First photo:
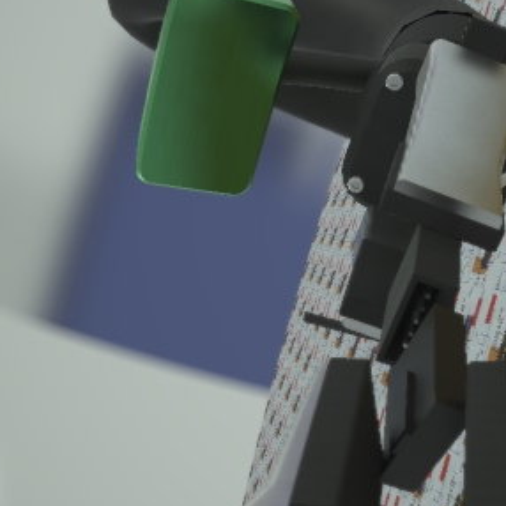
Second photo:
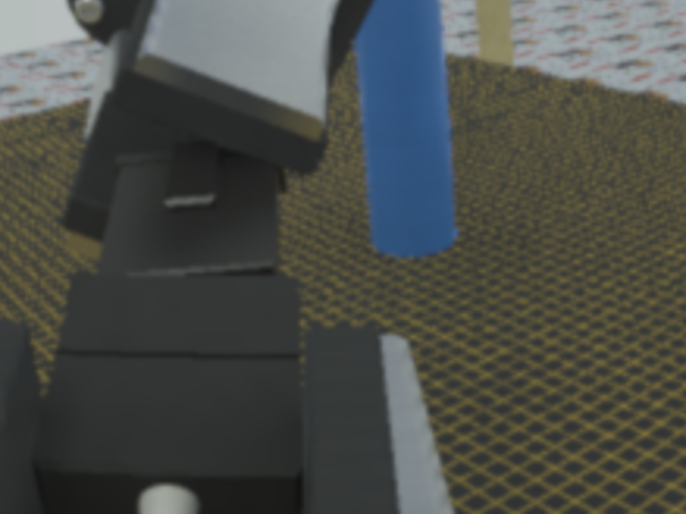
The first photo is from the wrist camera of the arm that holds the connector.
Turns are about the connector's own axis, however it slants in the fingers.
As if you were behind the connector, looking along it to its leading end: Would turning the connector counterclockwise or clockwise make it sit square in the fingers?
counterclockwise
